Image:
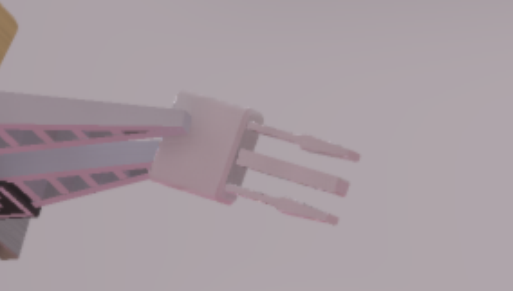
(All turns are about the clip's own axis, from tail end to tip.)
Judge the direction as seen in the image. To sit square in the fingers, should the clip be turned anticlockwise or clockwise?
clockwise

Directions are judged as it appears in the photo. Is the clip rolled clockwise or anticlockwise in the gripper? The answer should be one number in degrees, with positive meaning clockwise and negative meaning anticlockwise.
-18

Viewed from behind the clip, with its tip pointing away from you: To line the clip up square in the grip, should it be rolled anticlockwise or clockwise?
anticlockwise
